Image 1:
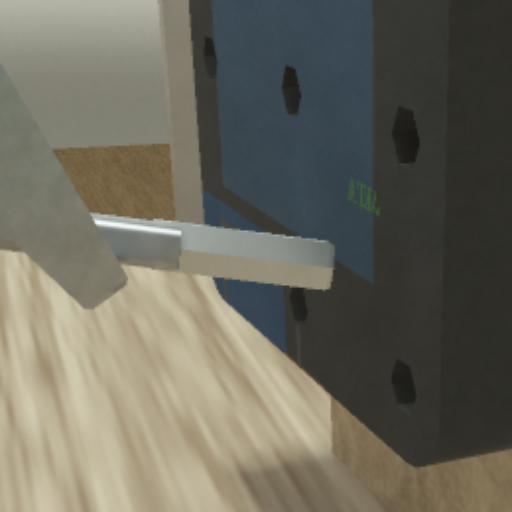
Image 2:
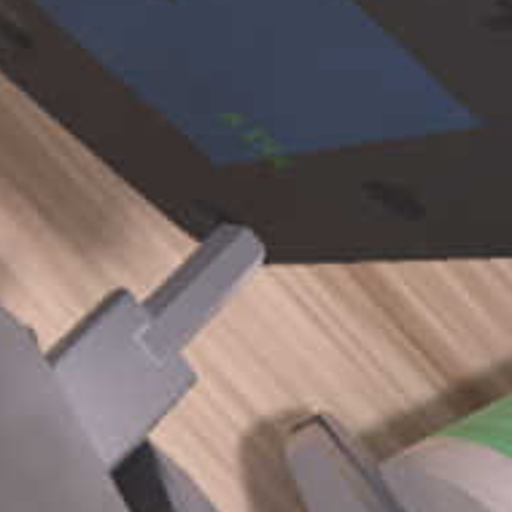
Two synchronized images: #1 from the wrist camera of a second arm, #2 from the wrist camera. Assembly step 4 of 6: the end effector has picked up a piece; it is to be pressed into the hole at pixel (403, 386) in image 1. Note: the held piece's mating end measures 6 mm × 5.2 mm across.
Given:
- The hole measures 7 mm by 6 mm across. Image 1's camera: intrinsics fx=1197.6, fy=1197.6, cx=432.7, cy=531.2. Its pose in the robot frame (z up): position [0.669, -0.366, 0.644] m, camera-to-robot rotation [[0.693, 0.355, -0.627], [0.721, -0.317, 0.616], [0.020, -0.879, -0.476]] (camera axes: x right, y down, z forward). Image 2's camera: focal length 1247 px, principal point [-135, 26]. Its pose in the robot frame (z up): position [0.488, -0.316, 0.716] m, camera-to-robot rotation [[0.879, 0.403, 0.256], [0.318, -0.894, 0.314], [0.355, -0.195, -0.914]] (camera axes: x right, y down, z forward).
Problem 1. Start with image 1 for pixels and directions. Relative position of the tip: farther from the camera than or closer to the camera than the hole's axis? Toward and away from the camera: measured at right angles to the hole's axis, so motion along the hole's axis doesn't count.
Closer
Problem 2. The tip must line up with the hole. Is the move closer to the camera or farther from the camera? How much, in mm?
1.6 mm farther
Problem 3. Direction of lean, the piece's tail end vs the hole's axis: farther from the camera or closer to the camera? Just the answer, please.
Farther
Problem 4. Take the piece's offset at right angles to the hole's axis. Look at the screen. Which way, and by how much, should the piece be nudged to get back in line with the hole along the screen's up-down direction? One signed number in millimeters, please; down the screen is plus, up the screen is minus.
+14.7 mm
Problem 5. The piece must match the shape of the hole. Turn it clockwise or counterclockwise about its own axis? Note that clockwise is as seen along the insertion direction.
Clockwise
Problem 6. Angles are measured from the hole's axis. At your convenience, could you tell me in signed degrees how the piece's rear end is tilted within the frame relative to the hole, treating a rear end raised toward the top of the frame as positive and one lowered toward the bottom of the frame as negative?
+14°
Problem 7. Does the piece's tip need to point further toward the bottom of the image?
No
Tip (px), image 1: [331, 266]
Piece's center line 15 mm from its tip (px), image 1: [195, 249]
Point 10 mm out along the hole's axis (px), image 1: [324, 399]
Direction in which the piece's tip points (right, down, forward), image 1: [0.98, 0.08, 0.21]
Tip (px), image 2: [243, 244]
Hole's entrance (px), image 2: [216, 217]
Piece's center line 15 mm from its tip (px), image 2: [160, 327]
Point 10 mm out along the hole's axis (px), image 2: [177, 286]
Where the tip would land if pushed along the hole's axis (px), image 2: [273, 189]
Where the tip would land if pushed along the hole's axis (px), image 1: [390, 259]
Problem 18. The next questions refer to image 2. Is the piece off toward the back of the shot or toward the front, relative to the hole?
Toward the front
